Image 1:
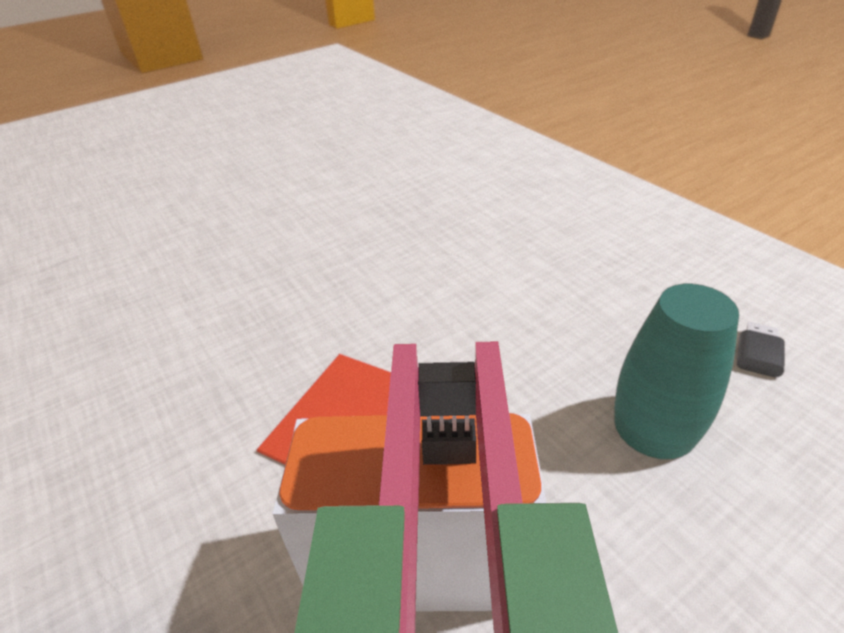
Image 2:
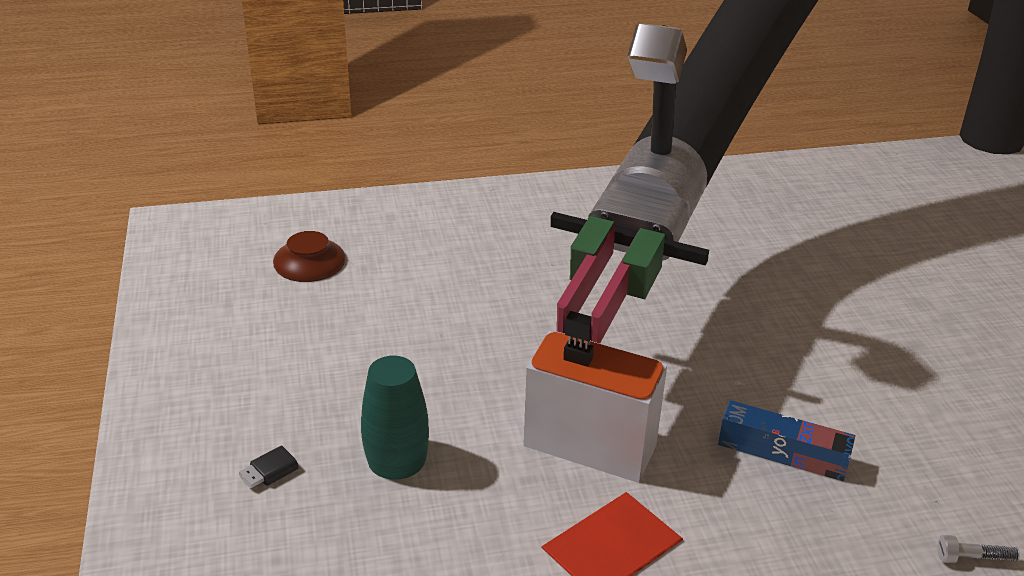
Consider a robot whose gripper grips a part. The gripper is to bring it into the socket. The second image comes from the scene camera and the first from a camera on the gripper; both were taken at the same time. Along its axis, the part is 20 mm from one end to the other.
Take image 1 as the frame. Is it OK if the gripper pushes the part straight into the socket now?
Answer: Yes. It's lined up and straight, so guide it straight in.
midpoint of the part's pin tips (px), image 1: (448, 424)
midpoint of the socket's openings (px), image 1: (448, 429)
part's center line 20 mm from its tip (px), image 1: (446, 372)
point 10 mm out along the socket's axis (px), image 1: (447, 405)
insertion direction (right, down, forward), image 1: [0.05, 0.80, 0.60]
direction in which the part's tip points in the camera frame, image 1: [0.05, 0.80, 0.60]
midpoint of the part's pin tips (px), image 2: (579, 343)
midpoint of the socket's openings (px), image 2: (578, 346)
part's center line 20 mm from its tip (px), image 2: (580, 318)
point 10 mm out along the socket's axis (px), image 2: (579, 333)
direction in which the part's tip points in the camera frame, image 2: [0.01, 0.77, 0.64]
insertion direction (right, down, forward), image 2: [0.01, 0.77, 0.64]
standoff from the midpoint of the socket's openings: 2 mm
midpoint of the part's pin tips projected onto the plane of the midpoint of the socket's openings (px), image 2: (578, 346)
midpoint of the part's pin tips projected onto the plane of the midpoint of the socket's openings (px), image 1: (448, 429)
